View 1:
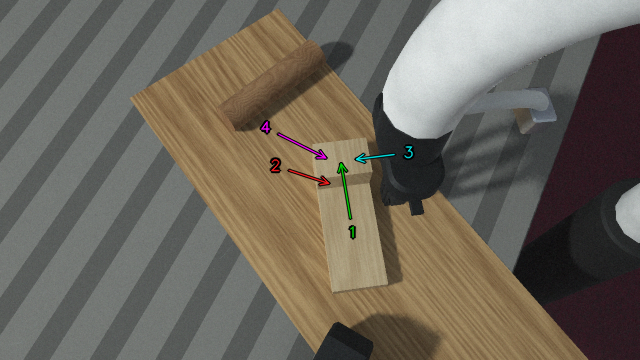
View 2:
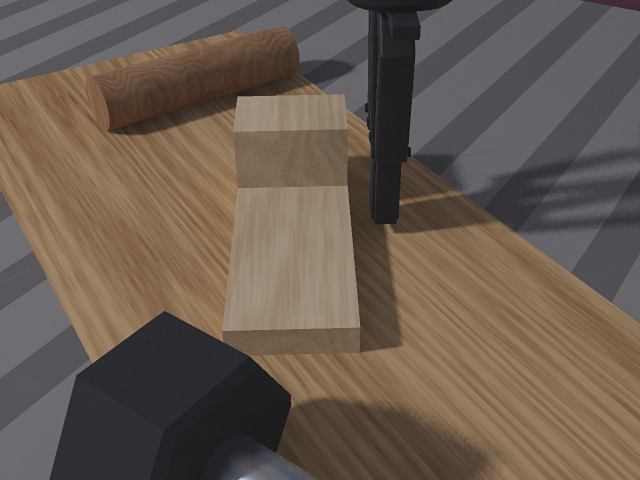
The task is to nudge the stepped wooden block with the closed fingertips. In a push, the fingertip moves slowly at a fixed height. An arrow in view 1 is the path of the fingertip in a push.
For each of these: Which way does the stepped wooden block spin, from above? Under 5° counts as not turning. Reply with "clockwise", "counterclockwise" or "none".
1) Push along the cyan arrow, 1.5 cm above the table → counterclockwise
